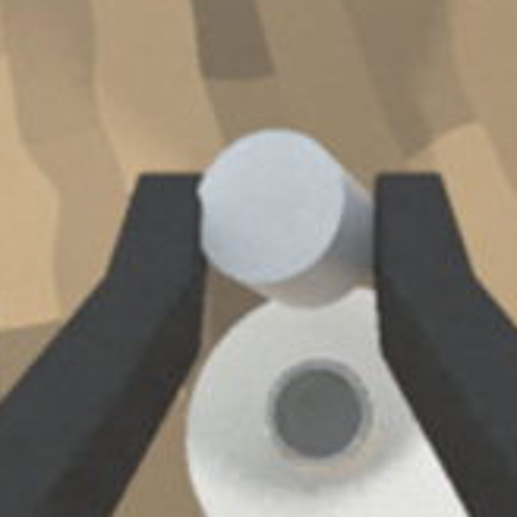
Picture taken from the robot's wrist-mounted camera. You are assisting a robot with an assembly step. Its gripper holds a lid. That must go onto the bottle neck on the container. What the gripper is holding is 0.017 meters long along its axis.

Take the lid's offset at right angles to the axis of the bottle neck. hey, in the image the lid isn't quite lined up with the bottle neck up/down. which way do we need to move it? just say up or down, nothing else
down
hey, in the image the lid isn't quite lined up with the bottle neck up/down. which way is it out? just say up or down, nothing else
up
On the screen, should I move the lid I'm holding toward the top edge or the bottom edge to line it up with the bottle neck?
bottom
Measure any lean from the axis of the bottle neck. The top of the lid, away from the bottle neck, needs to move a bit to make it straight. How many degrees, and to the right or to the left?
12.3° to the right
